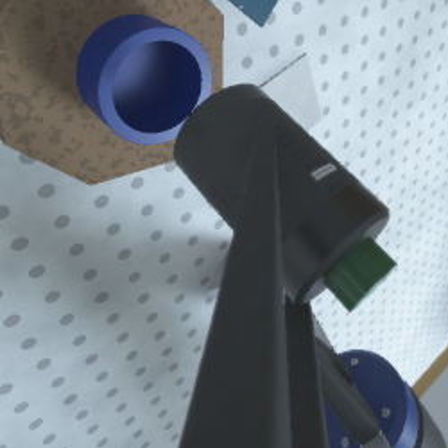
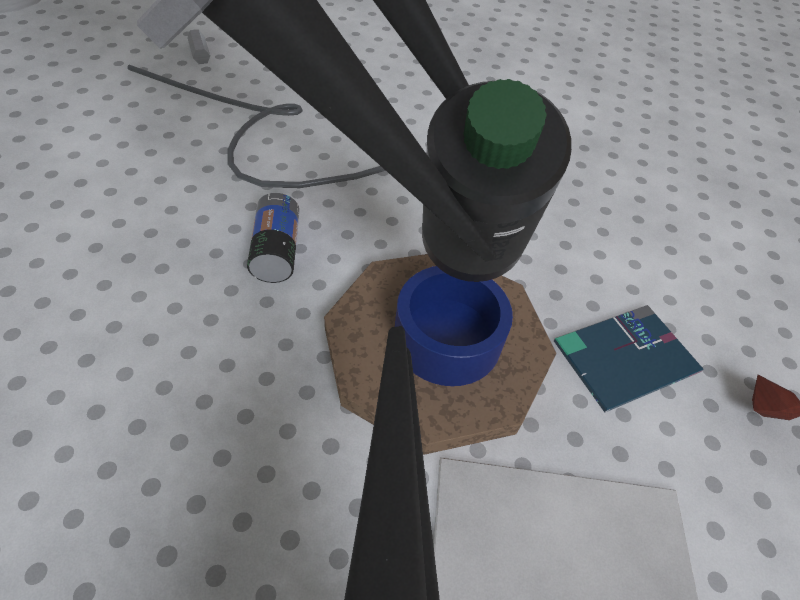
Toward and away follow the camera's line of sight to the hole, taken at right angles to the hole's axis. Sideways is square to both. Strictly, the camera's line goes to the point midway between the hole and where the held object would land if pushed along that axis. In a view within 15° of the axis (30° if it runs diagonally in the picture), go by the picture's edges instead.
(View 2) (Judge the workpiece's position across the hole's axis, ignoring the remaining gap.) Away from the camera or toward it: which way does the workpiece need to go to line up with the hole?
toward
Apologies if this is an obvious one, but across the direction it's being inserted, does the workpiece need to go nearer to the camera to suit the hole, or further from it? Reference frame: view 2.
nearer
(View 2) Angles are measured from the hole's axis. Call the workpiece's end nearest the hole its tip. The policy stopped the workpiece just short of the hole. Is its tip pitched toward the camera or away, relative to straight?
Its tip is pitched away from the camera.
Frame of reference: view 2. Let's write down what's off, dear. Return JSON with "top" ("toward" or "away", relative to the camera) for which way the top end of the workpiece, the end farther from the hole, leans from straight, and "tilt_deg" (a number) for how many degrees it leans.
{"top": "toward", "tilt_deg": 21}
